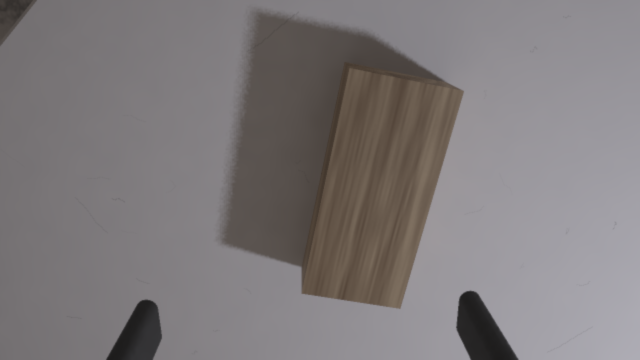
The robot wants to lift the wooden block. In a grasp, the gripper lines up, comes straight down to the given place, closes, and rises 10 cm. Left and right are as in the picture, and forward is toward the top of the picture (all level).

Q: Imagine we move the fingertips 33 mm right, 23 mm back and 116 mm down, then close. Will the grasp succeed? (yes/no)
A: no

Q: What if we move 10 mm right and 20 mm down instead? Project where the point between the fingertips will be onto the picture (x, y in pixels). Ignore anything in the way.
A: (347, 267)

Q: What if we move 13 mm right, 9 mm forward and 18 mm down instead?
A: (362, 238)

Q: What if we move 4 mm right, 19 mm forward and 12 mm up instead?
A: (329, 264)

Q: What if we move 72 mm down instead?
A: (307, 194)

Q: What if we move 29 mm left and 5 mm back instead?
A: (175, 339)

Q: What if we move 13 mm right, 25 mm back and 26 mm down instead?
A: (356, 335)
